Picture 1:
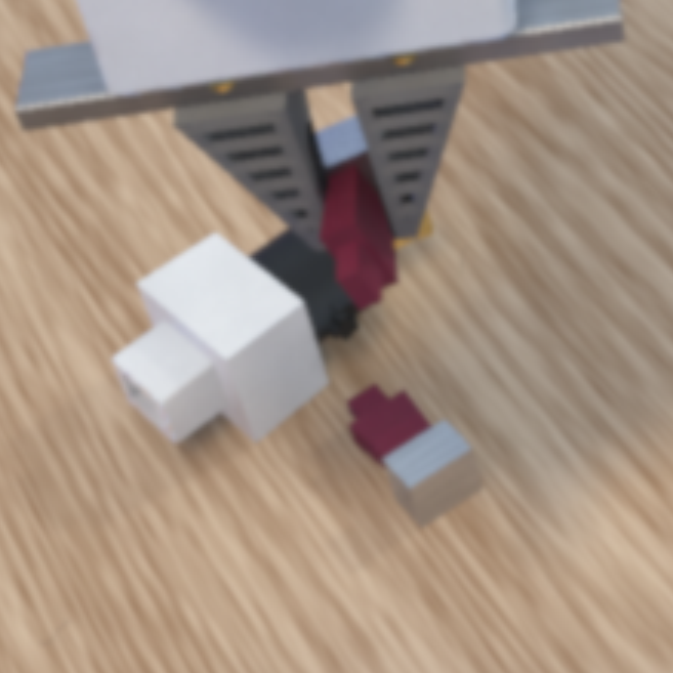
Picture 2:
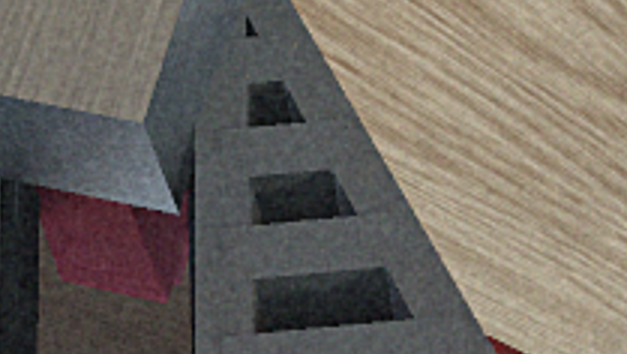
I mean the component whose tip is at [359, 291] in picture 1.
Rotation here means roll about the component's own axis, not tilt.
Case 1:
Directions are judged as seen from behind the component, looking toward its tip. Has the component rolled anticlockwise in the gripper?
no
